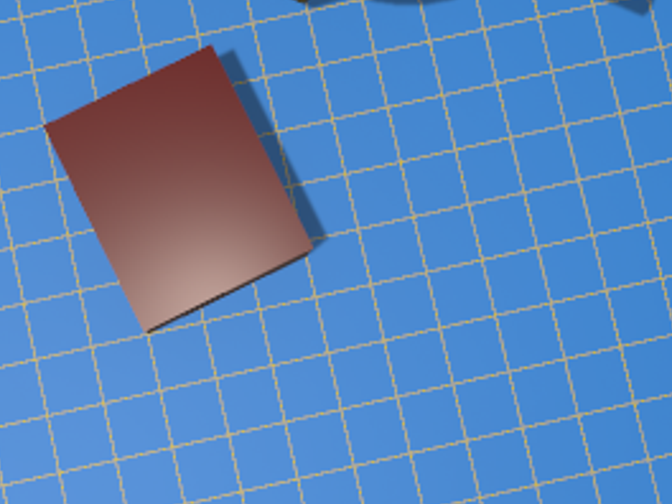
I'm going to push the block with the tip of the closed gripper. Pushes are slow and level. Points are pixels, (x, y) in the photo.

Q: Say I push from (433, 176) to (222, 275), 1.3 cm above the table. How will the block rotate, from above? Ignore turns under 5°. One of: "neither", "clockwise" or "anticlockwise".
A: clockwise
